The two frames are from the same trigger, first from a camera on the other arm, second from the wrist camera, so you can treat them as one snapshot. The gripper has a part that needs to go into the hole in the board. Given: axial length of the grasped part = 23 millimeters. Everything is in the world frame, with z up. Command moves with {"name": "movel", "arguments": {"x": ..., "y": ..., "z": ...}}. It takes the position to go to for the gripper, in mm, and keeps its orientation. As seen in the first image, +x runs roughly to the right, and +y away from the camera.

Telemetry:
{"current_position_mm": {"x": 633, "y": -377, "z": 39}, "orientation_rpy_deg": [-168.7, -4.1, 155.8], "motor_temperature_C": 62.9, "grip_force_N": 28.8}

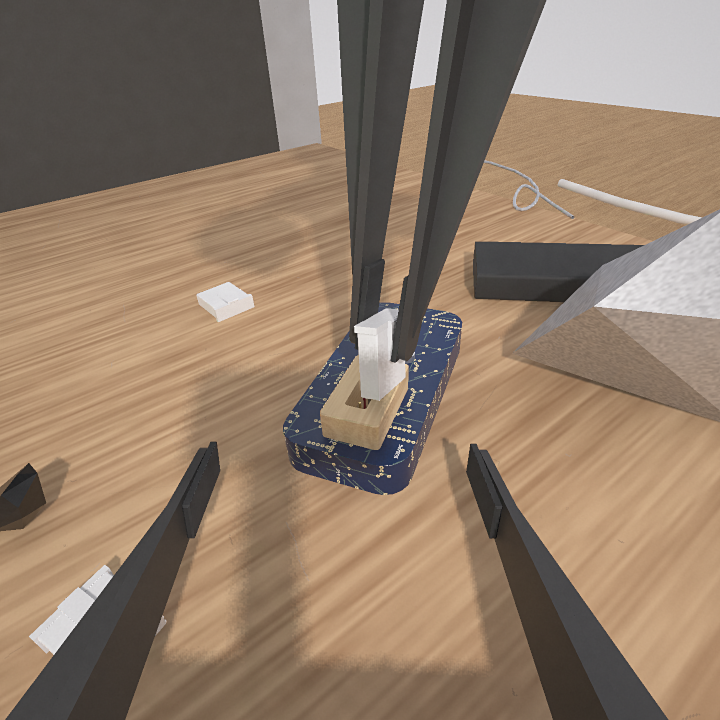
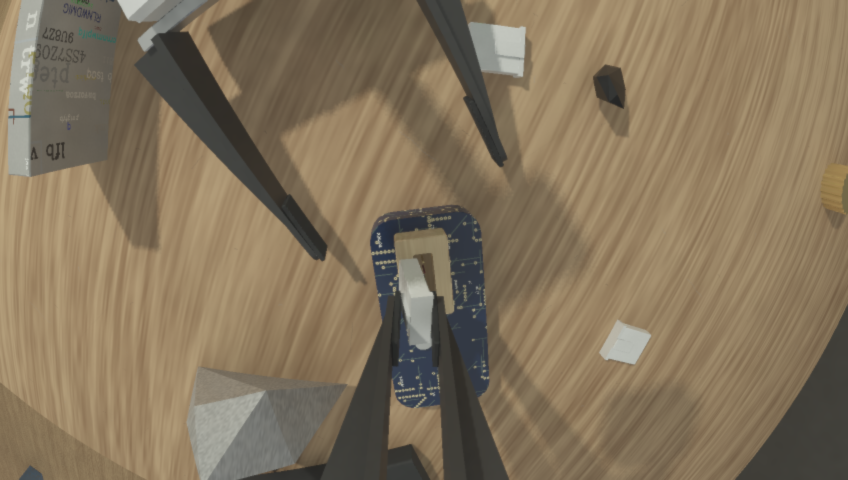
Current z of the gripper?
39
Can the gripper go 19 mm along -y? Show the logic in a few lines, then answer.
Now at {"x": 633, "y": -377, "z": 39}
Move by {"x": 0, "y": -19, "z": 0}
x: 633 + 0 = 633
y: -377 - 19 = -396
z: 39 + 0 = 39
Answer: {"name": "movel", "arguments": {"x": 633, "y": -396, "z": 39}}
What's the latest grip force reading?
28.8 N
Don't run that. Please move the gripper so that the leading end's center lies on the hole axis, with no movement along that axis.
{"name": "movel", "arguments": {"x": 627, "y": -374, "z": 39}}
